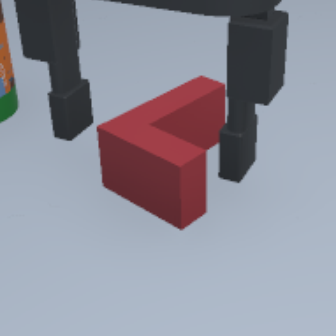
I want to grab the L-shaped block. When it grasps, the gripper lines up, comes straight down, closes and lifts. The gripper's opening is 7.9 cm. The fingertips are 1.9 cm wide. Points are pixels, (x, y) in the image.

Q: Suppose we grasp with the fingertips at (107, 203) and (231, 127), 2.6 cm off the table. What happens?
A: It's held firmly, and lifts cleanly.
